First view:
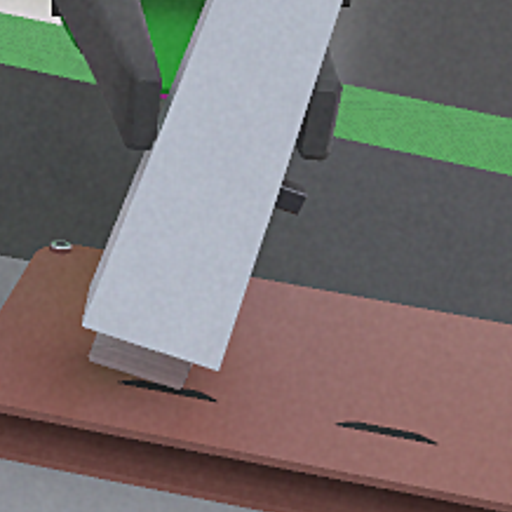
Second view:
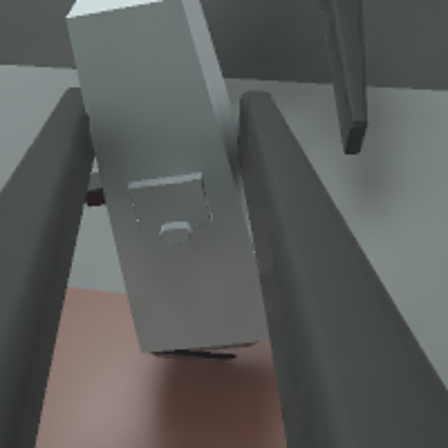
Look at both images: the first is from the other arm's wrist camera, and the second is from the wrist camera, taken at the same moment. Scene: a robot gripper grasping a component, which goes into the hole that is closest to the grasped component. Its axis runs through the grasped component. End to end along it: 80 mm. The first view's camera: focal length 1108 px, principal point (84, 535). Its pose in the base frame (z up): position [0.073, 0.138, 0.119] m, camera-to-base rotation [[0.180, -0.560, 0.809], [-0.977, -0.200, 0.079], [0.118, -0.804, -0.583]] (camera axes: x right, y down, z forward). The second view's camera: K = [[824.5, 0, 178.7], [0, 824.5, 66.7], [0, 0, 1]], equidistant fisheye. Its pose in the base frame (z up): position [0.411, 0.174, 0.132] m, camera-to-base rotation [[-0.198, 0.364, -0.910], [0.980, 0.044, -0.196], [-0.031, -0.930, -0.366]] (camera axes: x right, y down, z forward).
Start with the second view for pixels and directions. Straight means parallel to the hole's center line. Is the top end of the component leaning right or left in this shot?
Left.
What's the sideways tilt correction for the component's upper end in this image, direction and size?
Right, 11°
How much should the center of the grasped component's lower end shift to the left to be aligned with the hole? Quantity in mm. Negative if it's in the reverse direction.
7.4
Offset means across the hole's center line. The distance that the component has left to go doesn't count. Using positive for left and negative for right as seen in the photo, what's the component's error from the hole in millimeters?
-7.4 mm
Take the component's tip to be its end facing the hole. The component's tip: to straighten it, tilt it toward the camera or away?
Toward, by 2°.
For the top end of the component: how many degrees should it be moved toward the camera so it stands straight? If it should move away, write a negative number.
-2°
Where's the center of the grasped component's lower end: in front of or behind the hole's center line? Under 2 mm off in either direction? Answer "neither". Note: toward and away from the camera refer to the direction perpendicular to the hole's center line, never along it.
neither
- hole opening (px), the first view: (168, 389)
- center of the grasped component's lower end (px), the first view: (134, 372)
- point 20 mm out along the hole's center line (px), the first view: (184, 299)
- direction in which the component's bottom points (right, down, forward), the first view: [-0.30, 0.79, 0.53]
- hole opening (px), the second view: (188, 355)
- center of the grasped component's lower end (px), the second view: (222, 345)
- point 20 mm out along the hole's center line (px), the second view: (185, 281)
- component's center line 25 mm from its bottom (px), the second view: (198, 255)
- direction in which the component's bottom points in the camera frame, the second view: [0.22, 0.89, 0.39]
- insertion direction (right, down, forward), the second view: [0.03, 0.93, 0.37]
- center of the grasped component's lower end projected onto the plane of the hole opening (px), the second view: (222, 354)
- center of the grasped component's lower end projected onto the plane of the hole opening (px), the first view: (132, 385)
